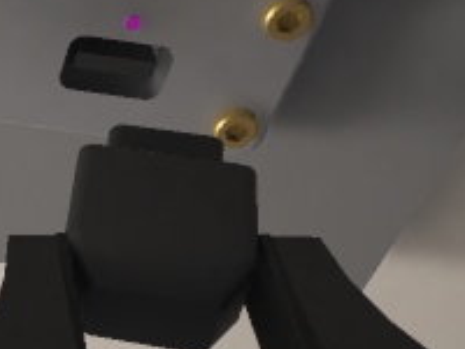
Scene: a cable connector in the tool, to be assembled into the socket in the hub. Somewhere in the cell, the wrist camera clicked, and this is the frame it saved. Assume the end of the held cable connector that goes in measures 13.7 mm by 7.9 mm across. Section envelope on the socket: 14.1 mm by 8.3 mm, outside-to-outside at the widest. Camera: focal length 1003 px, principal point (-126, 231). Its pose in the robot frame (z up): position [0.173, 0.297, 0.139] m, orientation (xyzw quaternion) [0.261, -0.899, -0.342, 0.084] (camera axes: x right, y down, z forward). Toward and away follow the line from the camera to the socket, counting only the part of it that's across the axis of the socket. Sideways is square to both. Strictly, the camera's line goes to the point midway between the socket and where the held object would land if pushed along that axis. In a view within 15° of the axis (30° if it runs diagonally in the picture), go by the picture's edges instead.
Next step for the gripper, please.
Tilt the cable connector's tail end 13.6 degrees right, pivoting on its tip. Turn it 9.3 degrees clockwise, as seen from its tail end. Move the cable connector 0.0025 m left and 0.0042 m towards the camera. Then push it straight in.
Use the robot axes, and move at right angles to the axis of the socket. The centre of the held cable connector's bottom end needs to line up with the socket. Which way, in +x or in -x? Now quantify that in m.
+x, 0.0049 m
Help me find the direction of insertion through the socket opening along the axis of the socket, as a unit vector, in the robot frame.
[0.00, 0.00, -1.00]
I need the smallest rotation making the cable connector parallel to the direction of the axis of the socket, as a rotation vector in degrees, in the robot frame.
[11, -8, 0]
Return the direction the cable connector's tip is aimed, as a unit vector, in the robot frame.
[-0.13, -0.20, -0.97]
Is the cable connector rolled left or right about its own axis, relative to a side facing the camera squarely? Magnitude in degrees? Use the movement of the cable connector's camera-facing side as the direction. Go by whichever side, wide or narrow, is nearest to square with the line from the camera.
right, 6.6 degrees
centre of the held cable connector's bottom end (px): (162, 153)
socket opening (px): (115, 68)
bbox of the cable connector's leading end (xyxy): [104, 123, 223, 182]
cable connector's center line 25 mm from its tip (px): (150, 307)
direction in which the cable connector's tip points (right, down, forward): [0.24, -0.71, 0.66]
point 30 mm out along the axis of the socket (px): (157, 214)
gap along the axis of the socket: 0.0147 m
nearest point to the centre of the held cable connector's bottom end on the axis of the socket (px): (134, 133)
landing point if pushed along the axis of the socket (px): (141, 87)
